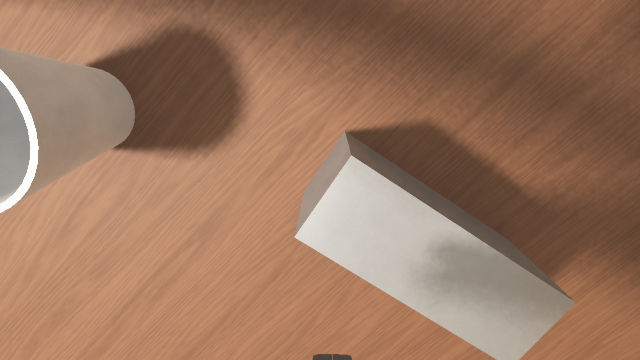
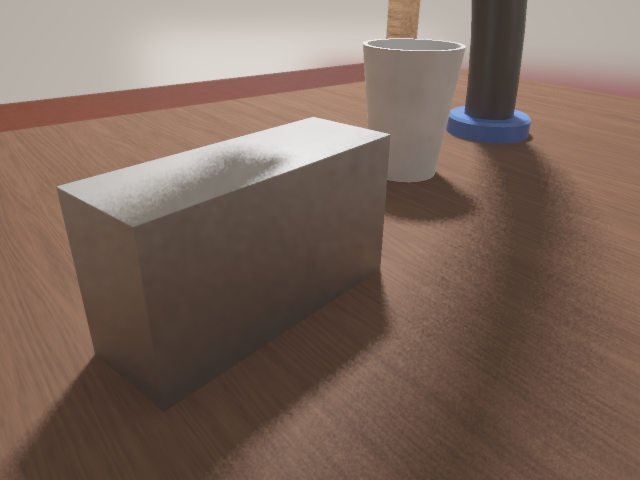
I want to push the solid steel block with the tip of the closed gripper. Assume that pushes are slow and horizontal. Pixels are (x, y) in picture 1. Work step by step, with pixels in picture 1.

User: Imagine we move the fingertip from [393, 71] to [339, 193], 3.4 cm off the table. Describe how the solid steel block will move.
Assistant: Center of mass: [419, 238]
Looking along the push, its line passes 6.0 cm right of the center of mass.
Pushing on the right turns it counterclockwise.
Answer: It slides, and turns counterclockwise by about 30° (seen from above).
